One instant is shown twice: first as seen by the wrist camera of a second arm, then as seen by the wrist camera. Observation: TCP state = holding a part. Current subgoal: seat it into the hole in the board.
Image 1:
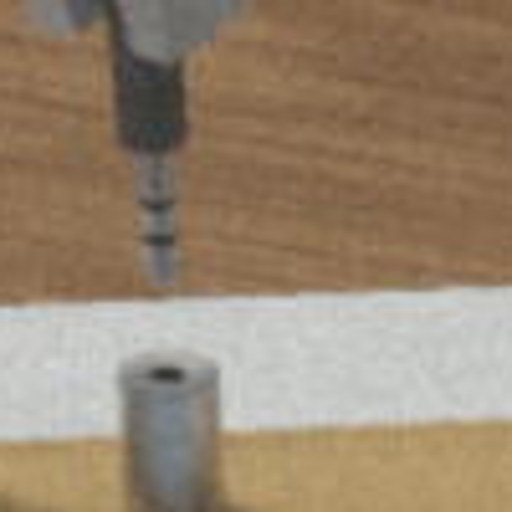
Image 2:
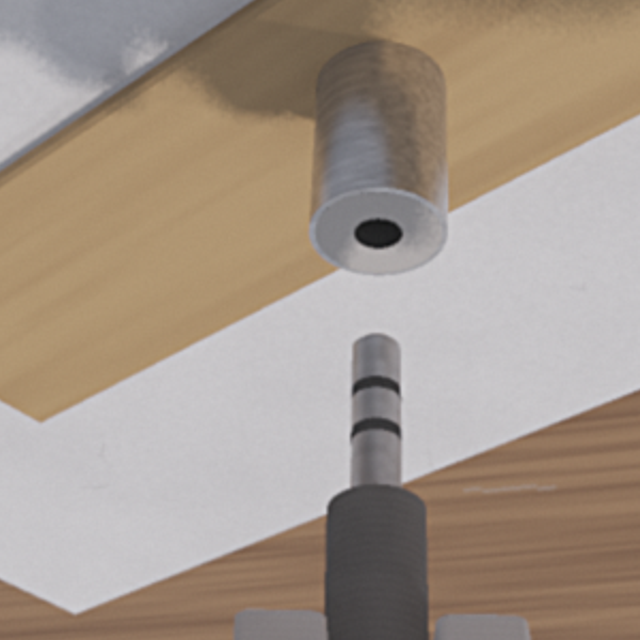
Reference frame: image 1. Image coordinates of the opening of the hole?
[168, 374]
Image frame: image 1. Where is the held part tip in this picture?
[164, 279]
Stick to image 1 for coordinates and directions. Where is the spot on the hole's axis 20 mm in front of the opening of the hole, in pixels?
[160, 180]
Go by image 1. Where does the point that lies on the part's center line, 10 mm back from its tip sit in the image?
[156, 180]
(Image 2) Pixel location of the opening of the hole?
[378, 233]
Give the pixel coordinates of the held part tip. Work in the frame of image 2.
[376, 342]
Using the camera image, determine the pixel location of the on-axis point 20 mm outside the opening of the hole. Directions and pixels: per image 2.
[373, 461]
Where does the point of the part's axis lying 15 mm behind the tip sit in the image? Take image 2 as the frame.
[376, 523]
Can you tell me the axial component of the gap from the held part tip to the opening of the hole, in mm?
10.1
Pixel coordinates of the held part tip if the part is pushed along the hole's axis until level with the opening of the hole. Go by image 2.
[378, 233]
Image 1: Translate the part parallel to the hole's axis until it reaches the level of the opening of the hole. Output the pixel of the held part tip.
[168, 374]
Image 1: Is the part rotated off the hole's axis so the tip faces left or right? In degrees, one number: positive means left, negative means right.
-2
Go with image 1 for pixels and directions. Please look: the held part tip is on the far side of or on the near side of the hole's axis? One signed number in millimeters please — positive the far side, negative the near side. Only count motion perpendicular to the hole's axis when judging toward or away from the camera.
0.0
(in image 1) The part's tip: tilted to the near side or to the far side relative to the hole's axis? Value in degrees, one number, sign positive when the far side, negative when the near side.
1
